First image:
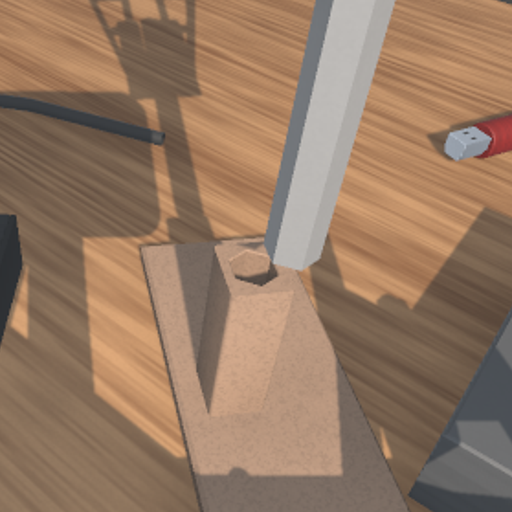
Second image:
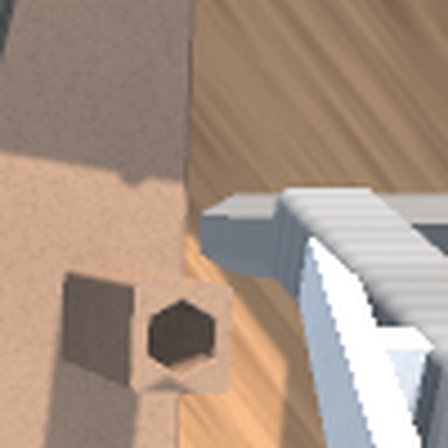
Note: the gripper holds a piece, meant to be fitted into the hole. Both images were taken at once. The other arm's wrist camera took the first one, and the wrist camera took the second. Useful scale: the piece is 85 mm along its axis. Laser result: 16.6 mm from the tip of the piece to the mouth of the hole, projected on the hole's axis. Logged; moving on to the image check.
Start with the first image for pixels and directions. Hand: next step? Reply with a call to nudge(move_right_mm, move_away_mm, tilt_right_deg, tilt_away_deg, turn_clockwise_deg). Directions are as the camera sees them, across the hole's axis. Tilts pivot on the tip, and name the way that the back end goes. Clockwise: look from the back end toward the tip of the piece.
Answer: nudge(-5.6, 12.4, 0, 0, 1)
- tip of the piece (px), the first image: [291, 251]
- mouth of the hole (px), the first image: [254, 267]
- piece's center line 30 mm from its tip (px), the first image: [334, 82]
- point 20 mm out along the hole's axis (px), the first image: [271, 182]
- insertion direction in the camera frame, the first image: [-0.05, 0.75, 0.66]
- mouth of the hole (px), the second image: [182, 338]
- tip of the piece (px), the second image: [233, 234]
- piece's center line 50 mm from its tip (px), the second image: [431, 249]
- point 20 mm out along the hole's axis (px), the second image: [235, 354]
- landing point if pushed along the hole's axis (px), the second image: [188, 231]
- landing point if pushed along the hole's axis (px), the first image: [273, 320]
